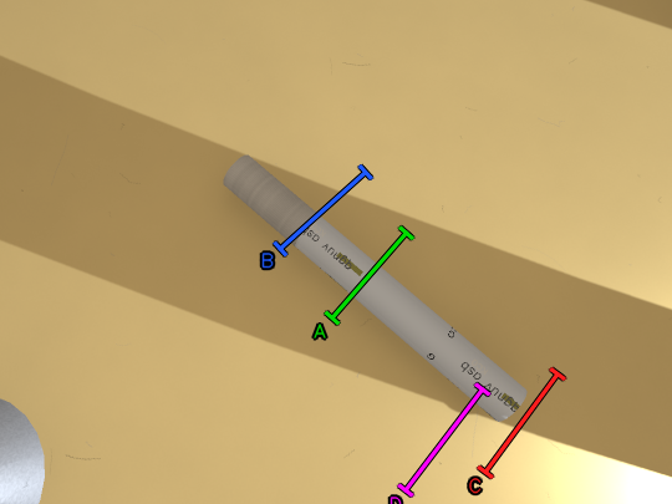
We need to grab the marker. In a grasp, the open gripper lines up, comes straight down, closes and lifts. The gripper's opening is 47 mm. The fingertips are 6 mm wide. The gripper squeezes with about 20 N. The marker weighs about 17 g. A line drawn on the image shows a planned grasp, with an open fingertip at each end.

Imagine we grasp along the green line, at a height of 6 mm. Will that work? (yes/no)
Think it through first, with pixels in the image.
Open fingertips: [332, 318] and [406, 232]
Way in: clear.
The fingers overlap it by 10 mm from their tips.
Width at the pads: 15 mm
Once gripped, the pads press on it head-on.
Weight: about 17 g
Center of mass: [364, 279], 0 mm horizontally from the middle of where it's gripped
The pads can hold that.
Answer: yes
